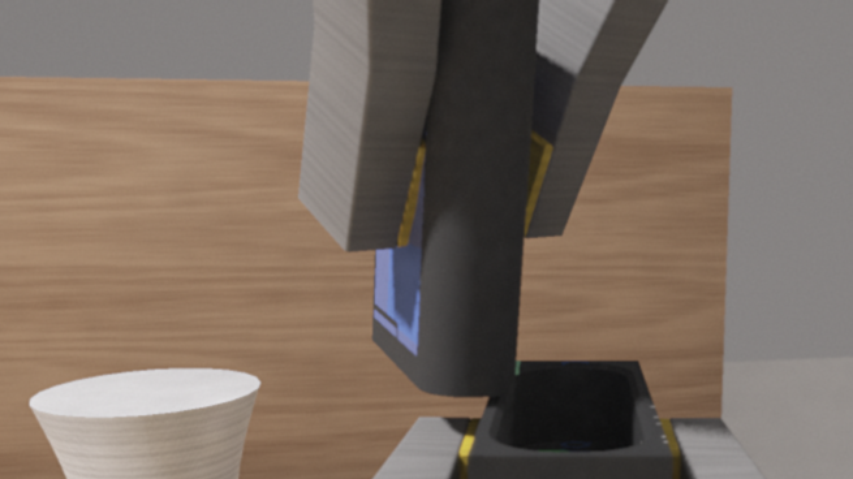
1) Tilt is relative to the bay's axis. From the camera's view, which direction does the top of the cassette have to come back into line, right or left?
Left
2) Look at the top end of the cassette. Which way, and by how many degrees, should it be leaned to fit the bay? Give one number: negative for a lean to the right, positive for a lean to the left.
+4°
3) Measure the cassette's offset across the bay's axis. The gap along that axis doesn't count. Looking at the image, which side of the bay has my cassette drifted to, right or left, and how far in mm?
Left, 23.0 mm
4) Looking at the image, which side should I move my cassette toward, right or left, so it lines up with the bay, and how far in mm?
Right, 23.0 mm
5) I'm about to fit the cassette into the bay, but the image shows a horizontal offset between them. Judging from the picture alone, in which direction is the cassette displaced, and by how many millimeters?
Left, 23.0 mm.
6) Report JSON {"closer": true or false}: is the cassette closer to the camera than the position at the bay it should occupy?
{"closer": false}
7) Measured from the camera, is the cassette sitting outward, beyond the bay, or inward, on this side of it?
Outward
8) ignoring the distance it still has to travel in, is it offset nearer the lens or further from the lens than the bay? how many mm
further from the lens, 19.8 mm
